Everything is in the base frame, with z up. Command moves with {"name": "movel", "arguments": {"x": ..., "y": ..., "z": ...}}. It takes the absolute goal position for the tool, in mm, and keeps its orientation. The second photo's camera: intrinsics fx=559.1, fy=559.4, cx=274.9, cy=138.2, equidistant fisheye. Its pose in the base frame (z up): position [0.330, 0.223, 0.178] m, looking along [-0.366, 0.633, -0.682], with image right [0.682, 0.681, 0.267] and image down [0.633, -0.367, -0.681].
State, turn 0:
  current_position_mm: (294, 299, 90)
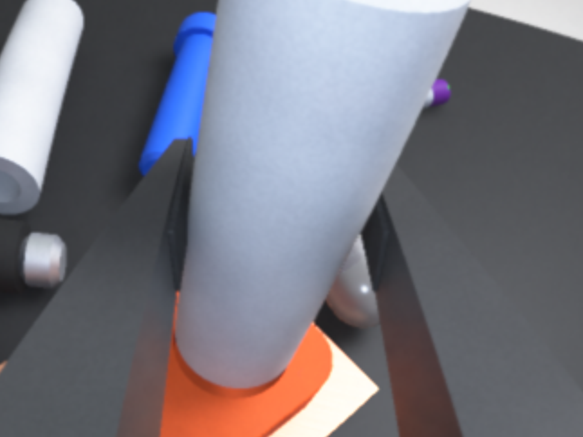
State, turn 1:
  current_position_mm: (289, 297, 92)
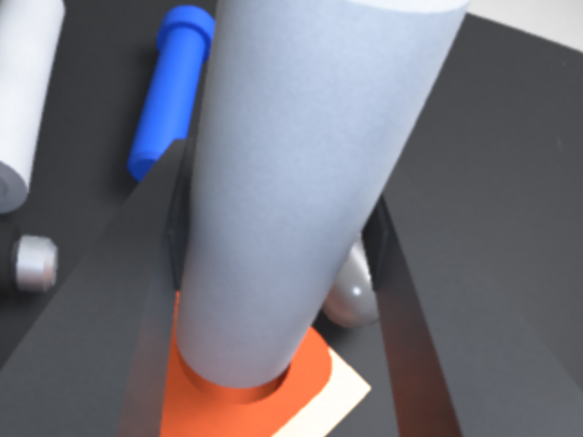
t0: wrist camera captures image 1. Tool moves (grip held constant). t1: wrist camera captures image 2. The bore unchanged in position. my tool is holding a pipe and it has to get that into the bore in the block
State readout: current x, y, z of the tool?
(289, 297, 92)
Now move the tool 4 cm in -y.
{"name": "movel", "arguments": {"x": 289, "y": 257, "z": 92}}
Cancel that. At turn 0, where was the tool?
(294, 299, 90)
